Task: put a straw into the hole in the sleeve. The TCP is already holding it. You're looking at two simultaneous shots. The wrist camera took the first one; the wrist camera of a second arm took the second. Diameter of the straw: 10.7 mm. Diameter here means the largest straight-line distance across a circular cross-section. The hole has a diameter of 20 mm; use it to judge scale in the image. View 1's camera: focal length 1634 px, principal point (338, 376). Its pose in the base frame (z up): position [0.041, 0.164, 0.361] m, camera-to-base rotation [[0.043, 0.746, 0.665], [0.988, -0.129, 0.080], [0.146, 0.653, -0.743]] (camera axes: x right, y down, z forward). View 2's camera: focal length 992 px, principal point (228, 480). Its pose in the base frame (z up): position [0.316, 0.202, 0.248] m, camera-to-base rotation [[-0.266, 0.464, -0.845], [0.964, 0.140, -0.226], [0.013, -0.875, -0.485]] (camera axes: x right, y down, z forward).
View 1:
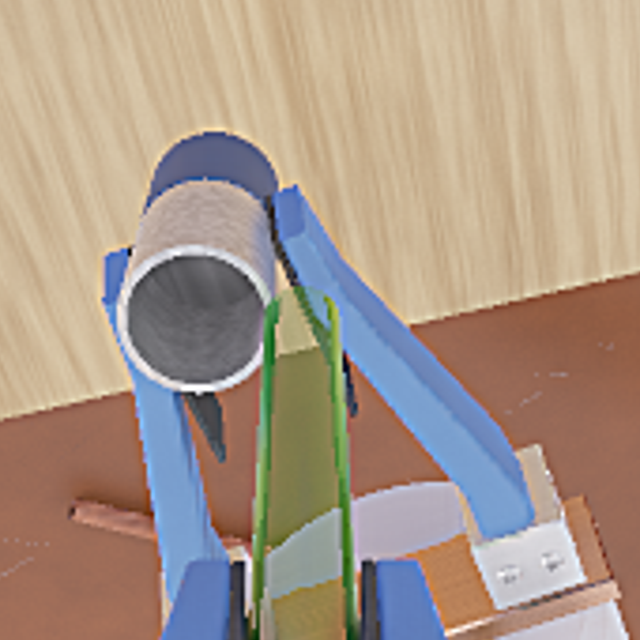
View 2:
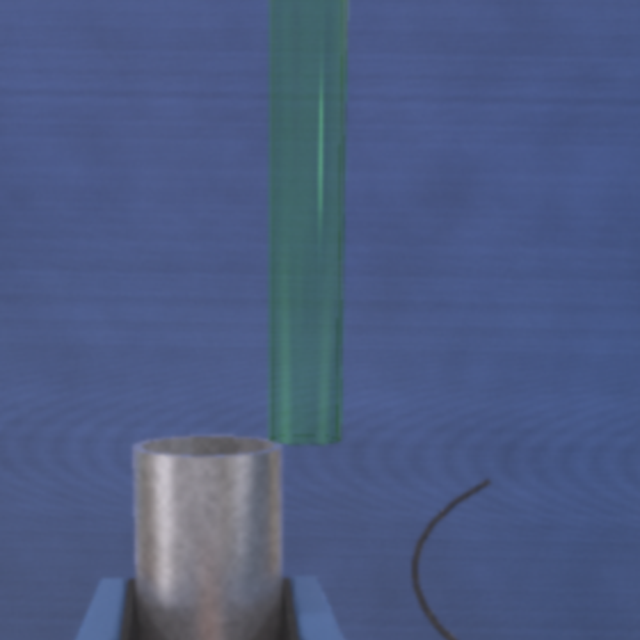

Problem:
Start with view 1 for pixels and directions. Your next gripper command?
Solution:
Shift the straw 15.0 mm left. Then guide it straight in.
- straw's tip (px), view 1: (302, 321)
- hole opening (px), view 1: (196, 320)
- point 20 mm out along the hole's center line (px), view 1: (187, 377)
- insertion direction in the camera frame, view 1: [-0.02, -0.40, 0.91]
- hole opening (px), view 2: (207, 445)
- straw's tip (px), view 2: (305, 439)
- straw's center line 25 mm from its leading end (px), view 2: (306, 264)
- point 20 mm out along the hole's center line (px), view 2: (206, 310)
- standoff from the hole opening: 1.5 mm
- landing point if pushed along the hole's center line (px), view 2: (304, 449)
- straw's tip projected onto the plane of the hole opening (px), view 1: (302, 317)
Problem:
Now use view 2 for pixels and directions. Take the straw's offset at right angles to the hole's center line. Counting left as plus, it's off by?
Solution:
-14.4 mm
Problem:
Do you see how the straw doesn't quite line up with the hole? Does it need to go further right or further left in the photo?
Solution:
It needs to go further left.
